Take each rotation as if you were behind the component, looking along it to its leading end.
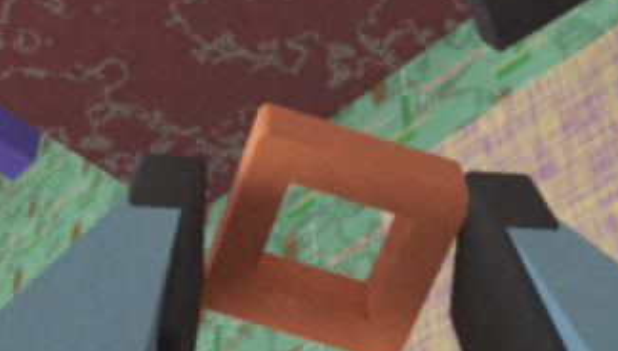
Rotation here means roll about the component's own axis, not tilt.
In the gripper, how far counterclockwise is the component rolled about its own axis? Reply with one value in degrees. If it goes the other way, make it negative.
-15
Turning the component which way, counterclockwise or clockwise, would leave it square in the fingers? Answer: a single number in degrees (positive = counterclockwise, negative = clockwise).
15
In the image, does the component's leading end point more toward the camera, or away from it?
Away
